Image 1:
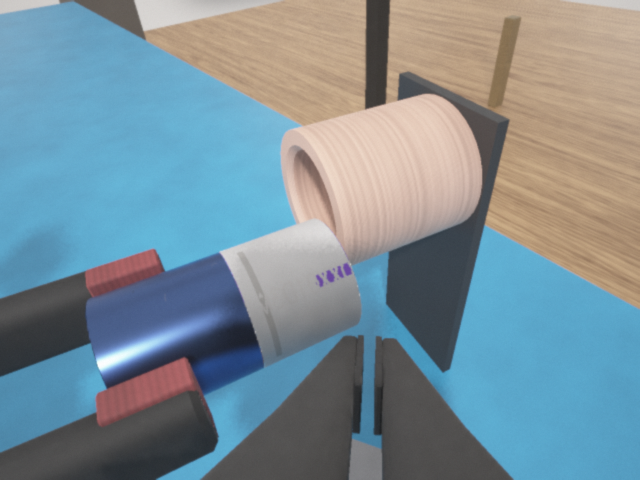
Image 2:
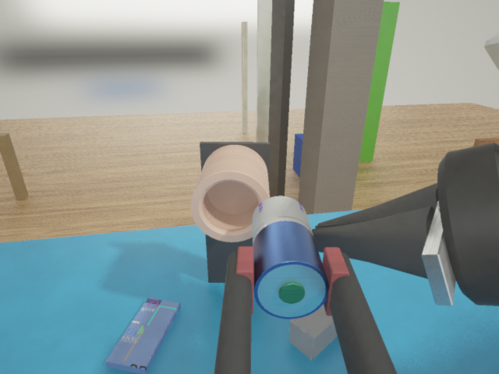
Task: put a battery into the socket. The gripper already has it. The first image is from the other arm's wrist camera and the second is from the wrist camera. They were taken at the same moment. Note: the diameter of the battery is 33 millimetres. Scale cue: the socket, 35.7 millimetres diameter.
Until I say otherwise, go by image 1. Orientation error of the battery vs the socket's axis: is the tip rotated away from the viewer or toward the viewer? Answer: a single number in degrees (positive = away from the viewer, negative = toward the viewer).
1

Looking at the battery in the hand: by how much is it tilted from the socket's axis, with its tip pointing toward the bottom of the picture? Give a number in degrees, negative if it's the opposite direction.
-1

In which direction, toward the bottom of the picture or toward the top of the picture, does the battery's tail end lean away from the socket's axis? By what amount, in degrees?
down, 1°

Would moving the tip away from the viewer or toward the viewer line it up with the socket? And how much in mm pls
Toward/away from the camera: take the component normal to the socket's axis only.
away, 20 mm

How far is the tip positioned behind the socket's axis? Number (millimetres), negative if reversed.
-20
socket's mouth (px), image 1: [309, 203]
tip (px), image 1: [332, 272]
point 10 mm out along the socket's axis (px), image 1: [282, 212]
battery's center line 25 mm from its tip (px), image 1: [251, 305]
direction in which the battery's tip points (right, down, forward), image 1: [0.89, -0.34, 0.32]
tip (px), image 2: [279, 220]
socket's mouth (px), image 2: [230, 208]
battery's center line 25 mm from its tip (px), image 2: [283, 244]
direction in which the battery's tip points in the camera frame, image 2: [-0.01, -0.42, 0.91]
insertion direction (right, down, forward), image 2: [0.02, -0.42, 0.91]
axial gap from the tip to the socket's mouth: 7 mm
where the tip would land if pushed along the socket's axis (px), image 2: [278, 214]
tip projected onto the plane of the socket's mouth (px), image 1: [353, 264]
